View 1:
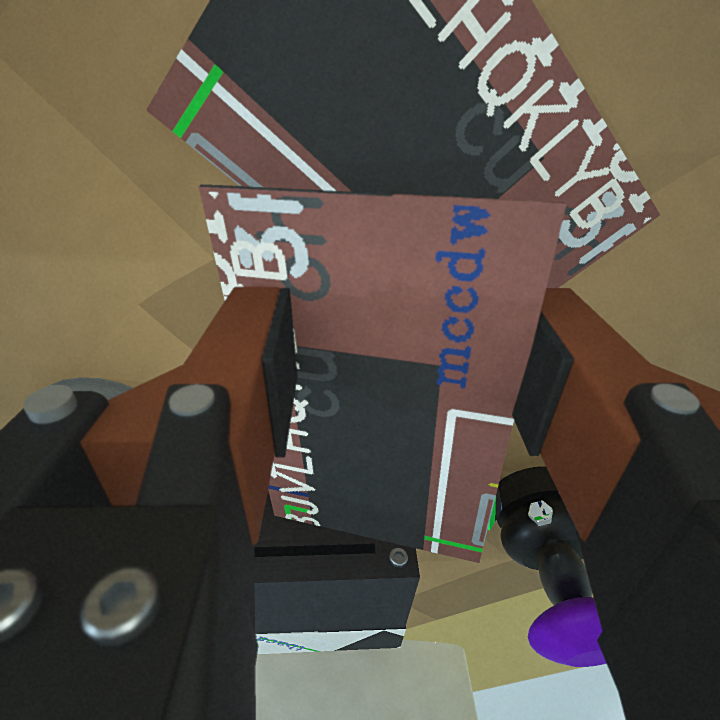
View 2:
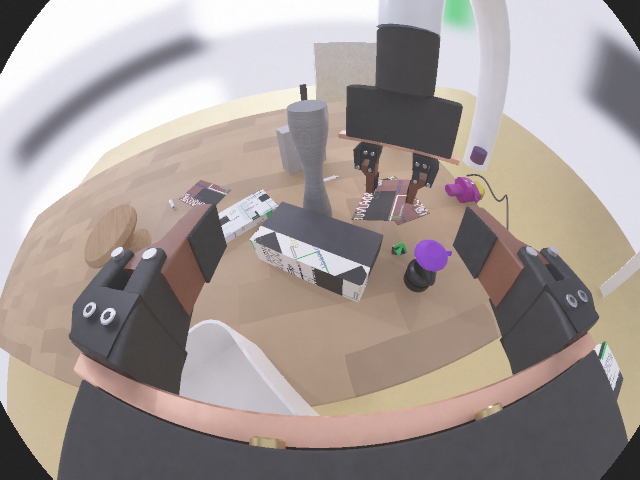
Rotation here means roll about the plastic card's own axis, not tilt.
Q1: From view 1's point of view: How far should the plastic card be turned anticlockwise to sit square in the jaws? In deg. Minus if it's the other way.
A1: 16
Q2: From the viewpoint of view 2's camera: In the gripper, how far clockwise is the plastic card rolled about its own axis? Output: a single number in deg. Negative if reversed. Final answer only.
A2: -16
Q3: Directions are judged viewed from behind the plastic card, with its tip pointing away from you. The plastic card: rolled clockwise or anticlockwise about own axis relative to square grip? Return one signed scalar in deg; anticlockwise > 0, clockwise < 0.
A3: -16
